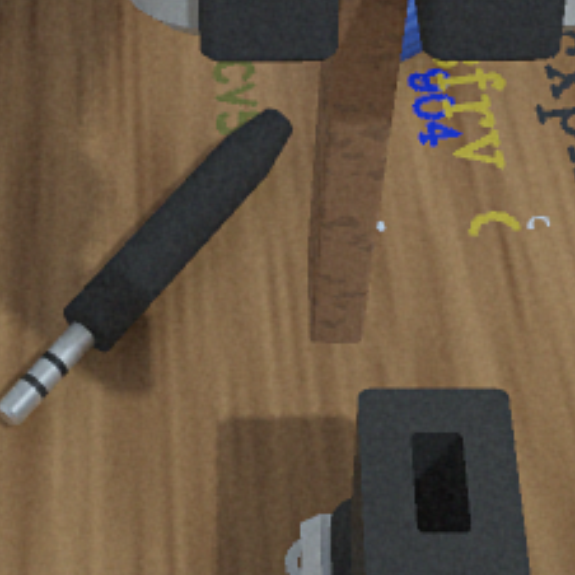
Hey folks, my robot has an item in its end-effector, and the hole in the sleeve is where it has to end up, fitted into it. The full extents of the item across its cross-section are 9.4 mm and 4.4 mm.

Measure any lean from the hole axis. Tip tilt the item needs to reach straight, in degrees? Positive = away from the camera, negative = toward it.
-8°
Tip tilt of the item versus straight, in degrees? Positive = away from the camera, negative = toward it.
+8°
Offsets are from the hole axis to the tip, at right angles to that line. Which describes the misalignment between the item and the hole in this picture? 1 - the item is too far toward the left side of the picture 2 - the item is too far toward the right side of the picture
1
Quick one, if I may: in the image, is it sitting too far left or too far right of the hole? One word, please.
left
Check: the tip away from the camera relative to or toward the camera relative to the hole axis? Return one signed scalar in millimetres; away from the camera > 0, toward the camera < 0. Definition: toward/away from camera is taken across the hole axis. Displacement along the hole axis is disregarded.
+7.9
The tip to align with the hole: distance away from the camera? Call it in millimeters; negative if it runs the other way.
-7.9
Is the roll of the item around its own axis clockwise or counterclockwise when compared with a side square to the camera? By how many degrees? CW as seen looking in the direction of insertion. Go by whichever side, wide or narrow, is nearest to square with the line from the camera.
7 deg counterclockwise
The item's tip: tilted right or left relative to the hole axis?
left
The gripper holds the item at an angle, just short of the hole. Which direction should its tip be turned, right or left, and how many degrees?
Right, 2 degrees
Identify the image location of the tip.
(334, 291)
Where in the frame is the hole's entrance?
(440, 481)
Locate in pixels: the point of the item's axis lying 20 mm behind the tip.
(347, 164)
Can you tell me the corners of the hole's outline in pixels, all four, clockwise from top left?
(410, 432), (462, 432), (471, 533), (417, 533)
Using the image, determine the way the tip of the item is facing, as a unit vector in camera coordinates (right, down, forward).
[0.00, 0.58, 0.81]
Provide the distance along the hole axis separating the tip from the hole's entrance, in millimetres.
15.4
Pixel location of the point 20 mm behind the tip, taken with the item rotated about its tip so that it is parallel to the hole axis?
(340, 135)
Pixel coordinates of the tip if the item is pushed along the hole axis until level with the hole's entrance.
(330, 390)
